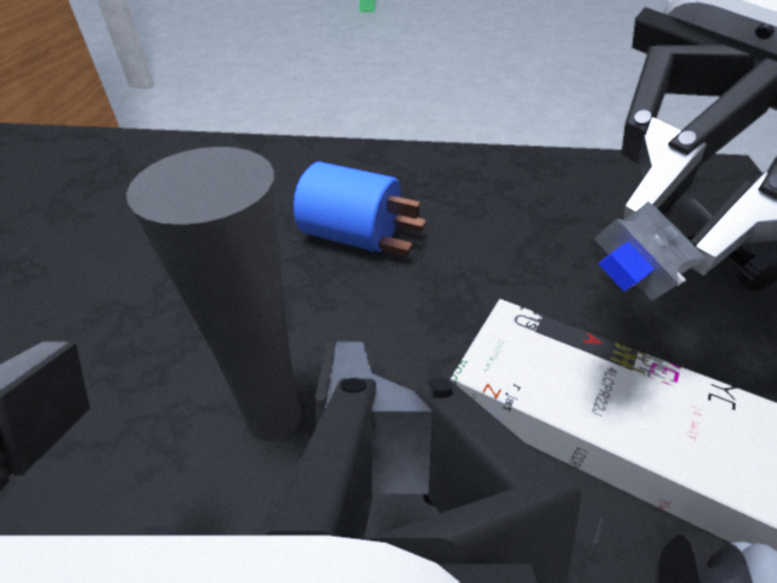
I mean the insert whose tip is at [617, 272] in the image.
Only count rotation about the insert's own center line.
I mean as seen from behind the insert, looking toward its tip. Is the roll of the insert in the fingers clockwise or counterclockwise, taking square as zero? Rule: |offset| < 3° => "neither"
Counterclockwise

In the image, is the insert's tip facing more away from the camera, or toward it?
Toward
